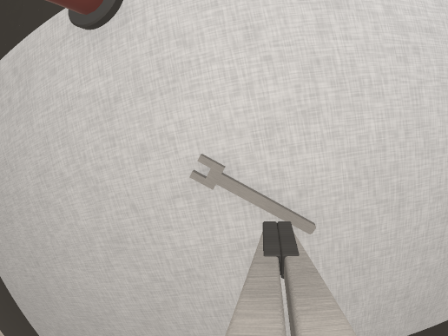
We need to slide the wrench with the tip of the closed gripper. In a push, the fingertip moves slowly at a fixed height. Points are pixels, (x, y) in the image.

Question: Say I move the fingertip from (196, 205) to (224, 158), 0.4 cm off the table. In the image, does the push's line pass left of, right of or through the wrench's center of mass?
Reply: Left of it

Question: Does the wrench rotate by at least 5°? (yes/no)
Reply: yes
